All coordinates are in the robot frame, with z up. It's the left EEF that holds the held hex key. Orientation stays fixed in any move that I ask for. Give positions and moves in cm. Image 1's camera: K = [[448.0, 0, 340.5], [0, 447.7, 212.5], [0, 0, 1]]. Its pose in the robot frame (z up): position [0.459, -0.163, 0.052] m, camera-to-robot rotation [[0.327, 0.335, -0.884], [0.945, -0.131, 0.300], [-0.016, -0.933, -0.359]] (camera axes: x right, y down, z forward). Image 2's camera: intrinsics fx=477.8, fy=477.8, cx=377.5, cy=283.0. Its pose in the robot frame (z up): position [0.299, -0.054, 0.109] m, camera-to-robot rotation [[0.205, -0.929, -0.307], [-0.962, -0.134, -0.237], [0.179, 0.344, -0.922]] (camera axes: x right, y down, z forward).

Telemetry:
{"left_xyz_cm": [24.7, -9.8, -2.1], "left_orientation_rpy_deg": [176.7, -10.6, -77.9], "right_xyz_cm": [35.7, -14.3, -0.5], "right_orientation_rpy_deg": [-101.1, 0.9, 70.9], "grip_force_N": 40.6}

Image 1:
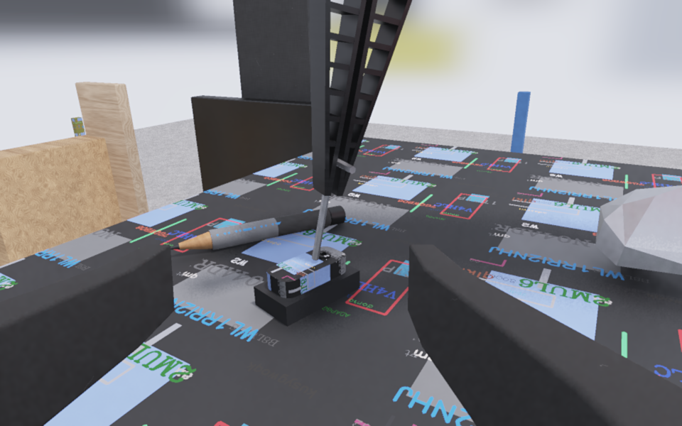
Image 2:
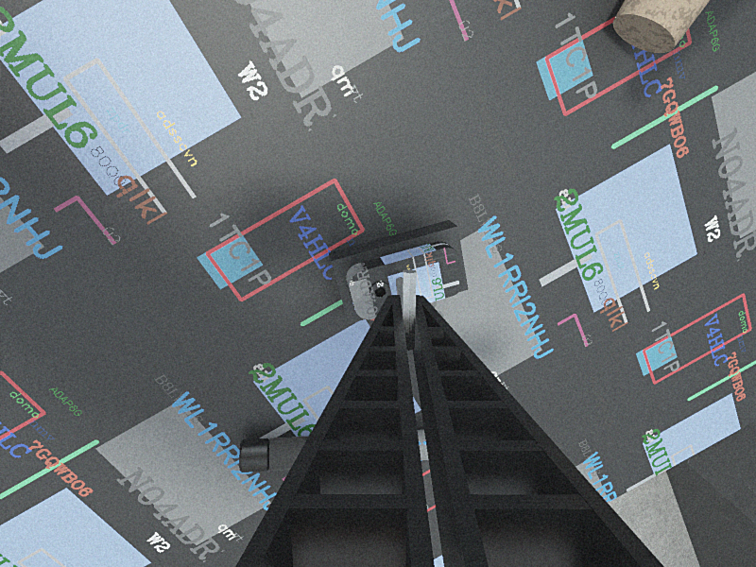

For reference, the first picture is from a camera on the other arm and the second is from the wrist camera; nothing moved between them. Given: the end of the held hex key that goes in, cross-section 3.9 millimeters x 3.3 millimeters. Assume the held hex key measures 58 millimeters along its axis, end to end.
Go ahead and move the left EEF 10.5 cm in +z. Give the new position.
[24.7, -9.8, 8.4]

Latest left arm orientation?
[176.7, -10.6, -77.9]
